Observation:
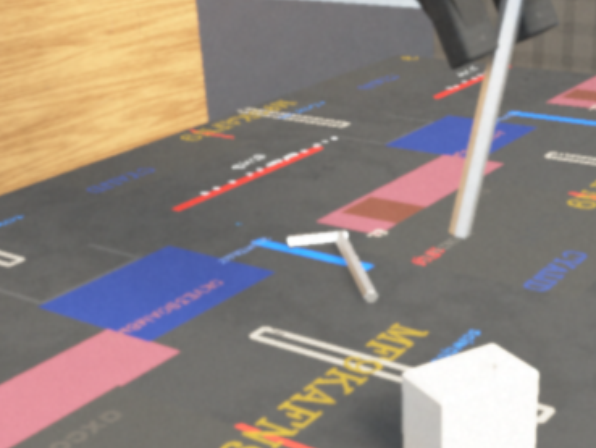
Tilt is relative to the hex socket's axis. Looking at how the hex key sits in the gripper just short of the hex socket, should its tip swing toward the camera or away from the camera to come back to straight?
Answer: Its tip should swing 7.6° away from the camera.
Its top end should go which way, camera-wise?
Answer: Toward the camera.
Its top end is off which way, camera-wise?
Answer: Away from the camera.
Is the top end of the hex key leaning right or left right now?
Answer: Right
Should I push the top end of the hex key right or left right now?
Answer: Left
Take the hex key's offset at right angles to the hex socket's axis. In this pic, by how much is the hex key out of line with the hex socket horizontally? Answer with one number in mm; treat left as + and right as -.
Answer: +8 mm
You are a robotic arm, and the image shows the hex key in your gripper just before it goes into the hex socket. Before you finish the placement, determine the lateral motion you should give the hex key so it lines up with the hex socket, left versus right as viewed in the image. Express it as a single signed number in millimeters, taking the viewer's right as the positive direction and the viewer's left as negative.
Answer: +8 mm
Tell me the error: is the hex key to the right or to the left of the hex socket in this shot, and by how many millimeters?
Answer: To the left, 8 millimeters
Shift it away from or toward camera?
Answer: Toward
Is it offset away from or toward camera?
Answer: Away
